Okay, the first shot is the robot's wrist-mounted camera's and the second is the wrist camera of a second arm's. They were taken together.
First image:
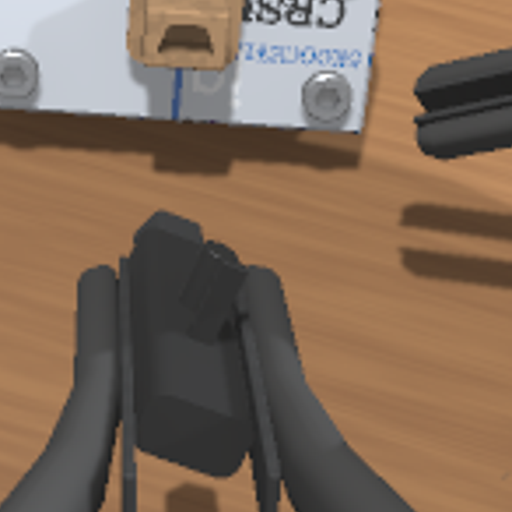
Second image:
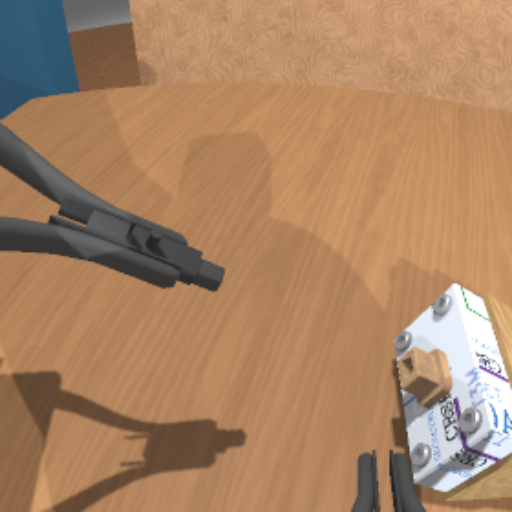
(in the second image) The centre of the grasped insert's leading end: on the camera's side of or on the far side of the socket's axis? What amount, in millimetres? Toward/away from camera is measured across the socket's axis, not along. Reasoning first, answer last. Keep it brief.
The second image: tip at (221, 279), socket at (407, 367)
The first image: tip at (172, 230), socket at (186, 41)
Let g be the gap along the axis, d the offset away from the second image's camera, and s the offset downward in the second image
s ≈ -2.2 mm
In the second image it looks 46.0 mm out along the axis: 0.84 g + 0.55 d + 0.01 s = 46.0
In the first image it looks -3.0 mm across the axis (right is positive): -0.87 d + 0.48 s = -3.0
Solving: g = 53.3 mm, d = 2.2 mm
Answer: far side, 2.2 mm

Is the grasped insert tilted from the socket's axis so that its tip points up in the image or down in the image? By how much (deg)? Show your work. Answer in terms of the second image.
Tip at (221, 279)
30 mm back along its center line: (98, 229)
If it were straight, that would be at (98, 231)
The difference has a component of 1.0 px up in the image
At about 4.69 px/mm, that's 1.0 / 4.69 = 0.2 mm
Its tail end leans asin(0.2 / 30) = 0° that way
Answer: 0°

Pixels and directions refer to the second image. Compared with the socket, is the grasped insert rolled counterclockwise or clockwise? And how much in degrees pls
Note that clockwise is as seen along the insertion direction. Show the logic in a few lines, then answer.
Across its tip, its midline runs from (218, 289) to (224, 269)
Matched to the socket, that would run from (219, 287) to (222, 271)
So it's rolled about 18° clockwise
Answer: clockwise, 18°

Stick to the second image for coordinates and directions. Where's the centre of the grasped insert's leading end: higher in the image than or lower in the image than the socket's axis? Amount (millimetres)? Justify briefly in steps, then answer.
Tip at (221, 279), socket at (407, 367)
Gap along the axis ≈ 53.6 mm
Pushed straight in, it lands at (406, 358)
Its miss has a component of 8.2 px up in the image
Scale that way ≈ 3.74 px/mm
Offset = 8.2 / 3.74 = 2.2 mm
Answer: higher, 2.2 mm
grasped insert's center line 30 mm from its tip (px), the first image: (191, 414)
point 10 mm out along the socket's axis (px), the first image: (189, 68)
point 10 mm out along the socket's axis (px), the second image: (377, 354)
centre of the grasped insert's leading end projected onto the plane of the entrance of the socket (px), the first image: (161, 37)

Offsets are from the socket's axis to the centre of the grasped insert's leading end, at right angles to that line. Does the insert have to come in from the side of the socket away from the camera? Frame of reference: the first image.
No

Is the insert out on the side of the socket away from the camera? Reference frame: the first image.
No

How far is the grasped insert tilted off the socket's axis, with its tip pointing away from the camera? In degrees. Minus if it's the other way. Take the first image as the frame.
1
